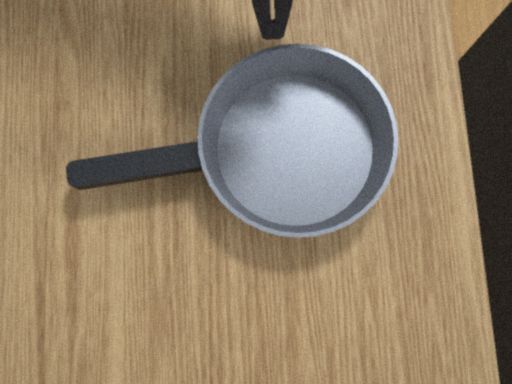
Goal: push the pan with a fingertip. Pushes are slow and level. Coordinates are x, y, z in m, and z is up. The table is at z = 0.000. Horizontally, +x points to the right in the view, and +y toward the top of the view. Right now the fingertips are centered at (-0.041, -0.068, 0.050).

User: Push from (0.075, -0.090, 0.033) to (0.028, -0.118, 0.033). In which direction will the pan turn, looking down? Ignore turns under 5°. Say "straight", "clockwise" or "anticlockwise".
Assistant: straight
